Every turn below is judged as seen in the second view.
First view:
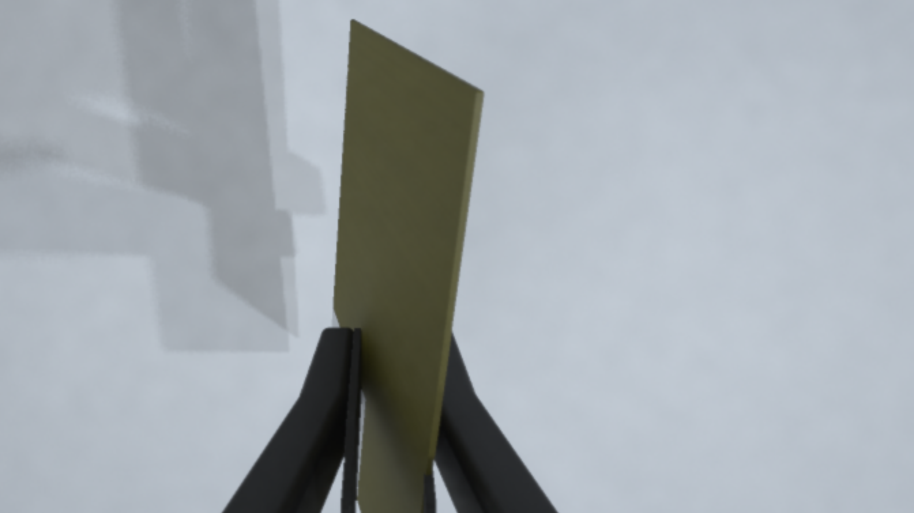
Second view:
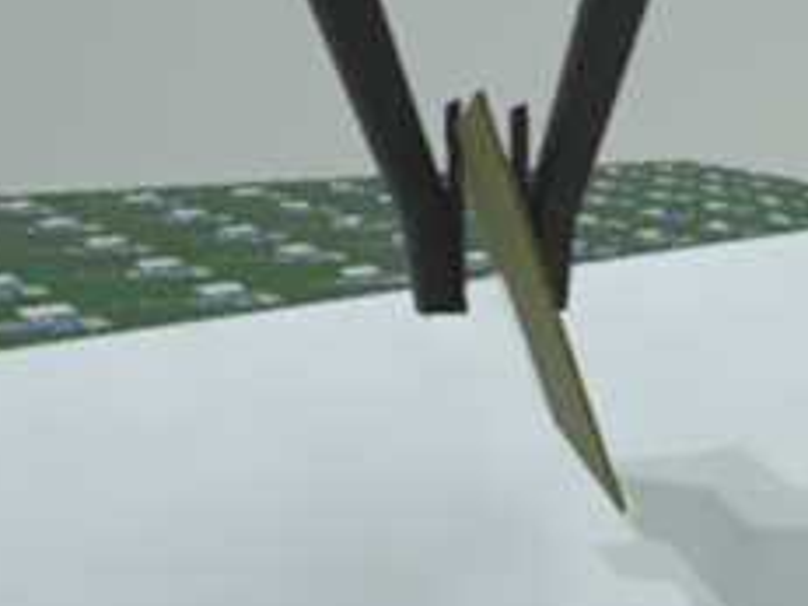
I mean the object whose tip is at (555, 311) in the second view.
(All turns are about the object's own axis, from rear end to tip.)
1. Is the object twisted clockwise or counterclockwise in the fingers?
Counterclockwise
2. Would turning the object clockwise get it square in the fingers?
Yes
